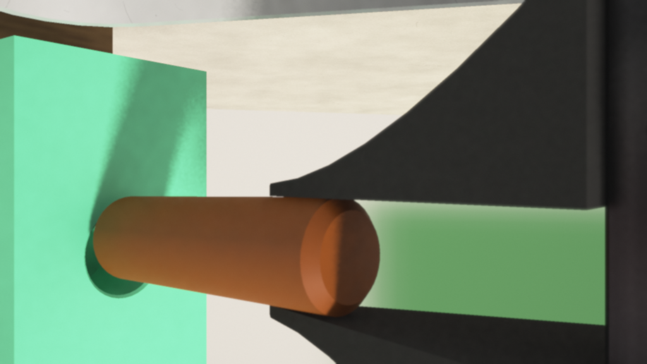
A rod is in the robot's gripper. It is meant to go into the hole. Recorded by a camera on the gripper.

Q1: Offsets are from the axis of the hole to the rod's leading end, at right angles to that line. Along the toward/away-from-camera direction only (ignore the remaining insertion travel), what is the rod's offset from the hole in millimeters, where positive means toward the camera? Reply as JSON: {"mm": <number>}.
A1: {"mm": 2}
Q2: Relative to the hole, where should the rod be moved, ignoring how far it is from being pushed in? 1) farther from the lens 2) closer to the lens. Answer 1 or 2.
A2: 1
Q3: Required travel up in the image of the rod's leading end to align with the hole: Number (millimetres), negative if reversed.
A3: -3
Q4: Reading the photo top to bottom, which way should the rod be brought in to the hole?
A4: Toward the bottom
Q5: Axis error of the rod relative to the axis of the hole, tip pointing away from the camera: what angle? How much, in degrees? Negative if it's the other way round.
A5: 6.1
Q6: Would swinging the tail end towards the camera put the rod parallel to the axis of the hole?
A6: no
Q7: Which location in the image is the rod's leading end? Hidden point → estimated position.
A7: (127, 237)
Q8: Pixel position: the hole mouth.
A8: (125, 252)
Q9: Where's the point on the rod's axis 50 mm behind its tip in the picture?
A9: (283, 251)
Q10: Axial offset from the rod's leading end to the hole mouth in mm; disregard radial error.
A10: 2 mm
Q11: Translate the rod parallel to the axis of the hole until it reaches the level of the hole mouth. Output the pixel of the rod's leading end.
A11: (121, 236)
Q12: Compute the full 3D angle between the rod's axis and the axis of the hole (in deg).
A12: 6.1°
